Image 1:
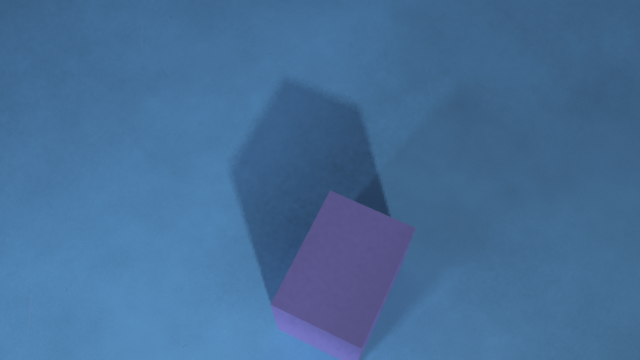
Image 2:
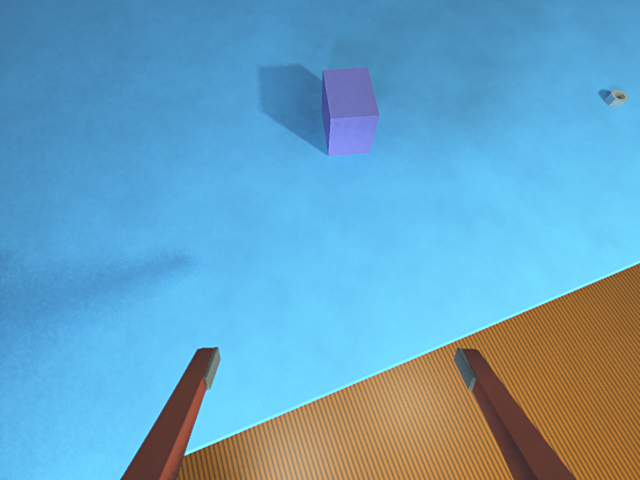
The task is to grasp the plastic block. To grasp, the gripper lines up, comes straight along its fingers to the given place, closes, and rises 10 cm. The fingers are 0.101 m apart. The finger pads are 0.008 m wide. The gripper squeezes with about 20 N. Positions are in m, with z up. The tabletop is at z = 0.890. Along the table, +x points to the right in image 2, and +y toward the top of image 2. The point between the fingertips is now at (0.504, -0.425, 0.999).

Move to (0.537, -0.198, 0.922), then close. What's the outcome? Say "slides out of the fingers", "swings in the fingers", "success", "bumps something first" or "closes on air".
success
